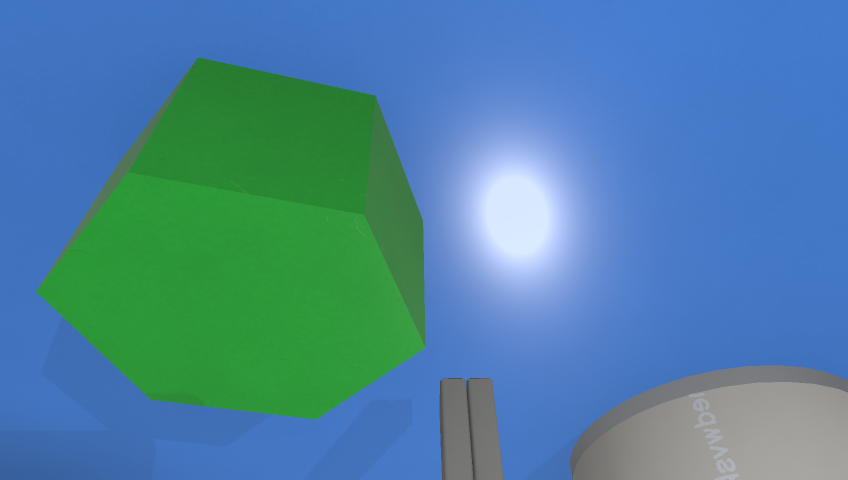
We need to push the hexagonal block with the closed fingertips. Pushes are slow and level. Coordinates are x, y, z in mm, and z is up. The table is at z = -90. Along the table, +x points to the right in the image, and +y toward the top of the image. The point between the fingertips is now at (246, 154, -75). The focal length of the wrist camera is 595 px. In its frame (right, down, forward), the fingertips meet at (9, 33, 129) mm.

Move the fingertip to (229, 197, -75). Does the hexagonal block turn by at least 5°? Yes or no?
Yes

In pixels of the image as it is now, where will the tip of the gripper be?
(374, 247)

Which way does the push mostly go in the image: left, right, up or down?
up

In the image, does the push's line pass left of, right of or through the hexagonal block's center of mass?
Right of it
